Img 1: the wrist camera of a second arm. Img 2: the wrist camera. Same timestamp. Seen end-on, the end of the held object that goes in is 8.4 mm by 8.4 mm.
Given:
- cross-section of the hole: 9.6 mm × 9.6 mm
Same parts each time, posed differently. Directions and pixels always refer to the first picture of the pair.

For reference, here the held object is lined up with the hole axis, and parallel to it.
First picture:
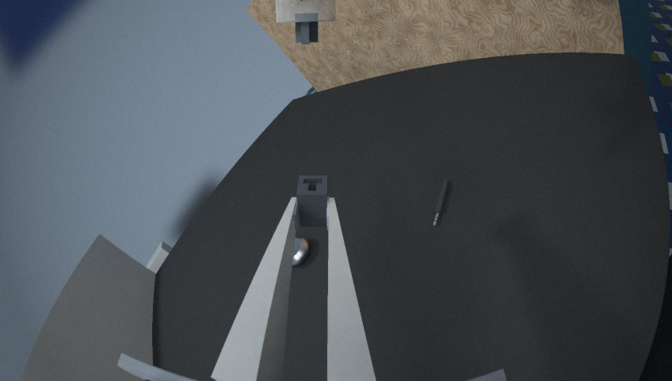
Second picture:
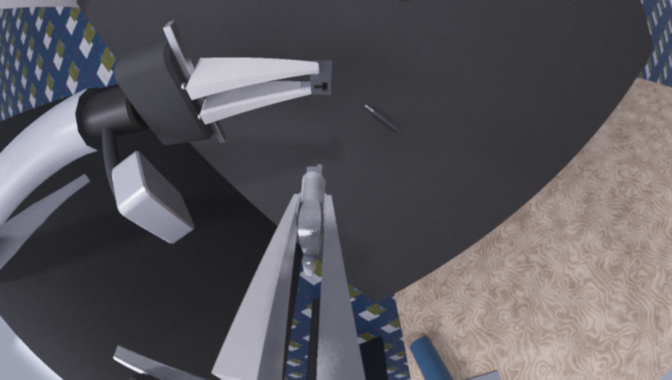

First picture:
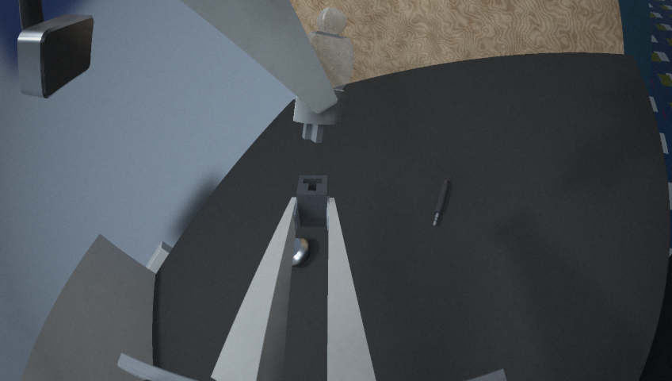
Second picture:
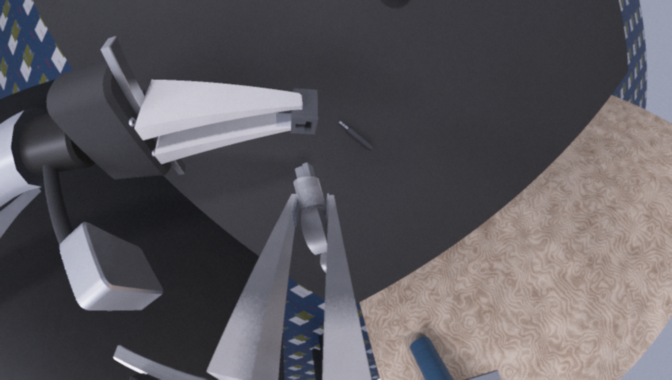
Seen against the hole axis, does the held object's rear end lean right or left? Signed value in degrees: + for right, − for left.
9

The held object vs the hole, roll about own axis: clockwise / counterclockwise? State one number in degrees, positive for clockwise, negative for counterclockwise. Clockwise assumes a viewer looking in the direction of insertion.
-28
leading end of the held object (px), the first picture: (314, 140)
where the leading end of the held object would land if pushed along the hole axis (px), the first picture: (316, 184)
